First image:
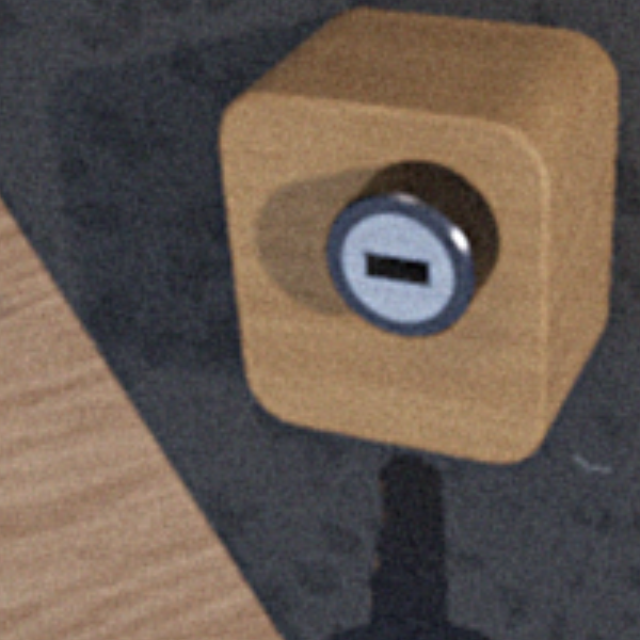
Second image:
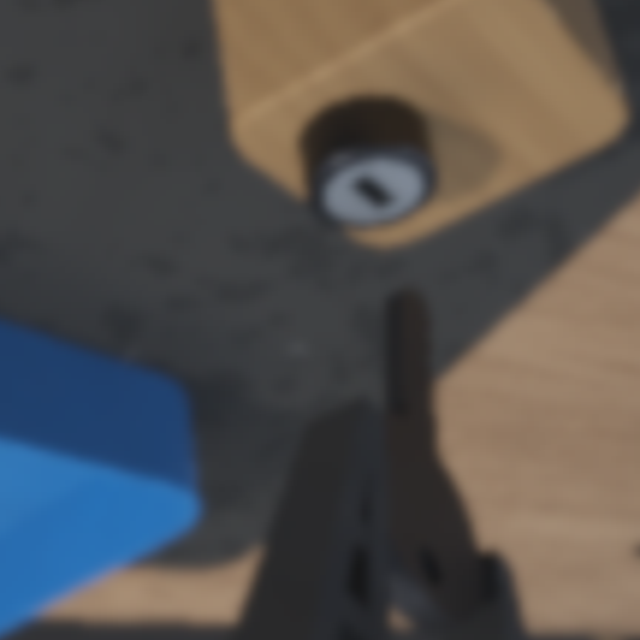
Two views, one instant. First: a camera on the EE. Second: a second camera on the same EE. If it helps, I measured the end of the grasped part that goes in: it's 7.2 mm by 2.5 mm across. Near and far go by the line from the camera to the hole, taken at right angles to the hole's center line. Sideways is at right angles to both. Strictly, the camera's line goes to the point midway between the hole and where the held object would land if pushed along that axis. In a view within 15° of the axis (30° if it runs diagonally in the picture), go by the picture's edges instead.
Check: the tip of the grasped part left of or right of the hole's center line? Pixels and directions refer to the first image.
Right

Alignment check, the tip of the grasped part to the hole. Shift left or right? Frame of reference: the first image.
Left

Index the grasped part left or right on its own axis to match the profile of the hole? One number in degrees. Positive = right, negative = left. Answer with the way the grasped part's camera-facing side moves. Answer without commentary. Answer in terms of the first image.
-2

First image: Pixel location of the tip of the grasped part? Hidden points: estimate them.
(406, 463)

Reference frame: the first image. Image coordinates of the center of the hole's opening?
(397, 269)

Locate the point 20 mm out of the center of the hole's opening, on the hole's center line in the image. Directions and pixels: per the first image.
(325, 358)

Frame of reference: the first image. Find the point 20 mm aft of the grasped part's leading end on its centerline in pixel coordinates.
(407, 600)

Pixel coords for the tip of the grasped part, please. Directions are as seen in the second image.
(411, 297)

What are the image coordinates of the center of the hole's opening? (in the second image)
(373, 192)

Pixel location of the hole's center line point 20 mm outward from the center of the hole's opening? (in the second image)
(398, 319)

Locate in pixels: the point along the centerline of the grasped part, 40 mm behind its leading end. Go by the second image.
(414, 564)

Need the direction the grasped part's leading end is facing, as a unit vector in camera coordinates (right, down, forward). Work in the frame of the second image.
[-0.02, -0.64, 0.77]

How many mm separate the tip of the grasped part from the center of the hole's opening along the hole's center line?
25.1 mm

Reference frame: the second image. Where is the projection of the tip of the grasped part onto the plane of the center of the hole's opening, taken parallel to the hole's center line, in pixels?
(377, 129)

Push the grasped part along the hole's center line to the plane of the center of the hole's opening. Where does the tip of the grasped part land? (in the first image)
(487, 341)

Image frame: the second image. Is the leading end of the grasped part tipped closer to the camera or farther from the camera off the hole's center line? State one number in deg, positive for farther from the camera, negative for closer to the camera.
21

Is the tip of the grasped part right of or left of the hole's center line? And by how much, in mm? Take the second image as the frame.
Right, 2.0 mm

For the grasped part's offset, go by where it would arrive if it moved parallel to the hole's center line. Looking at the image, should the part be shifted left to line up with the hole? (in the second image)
Yes
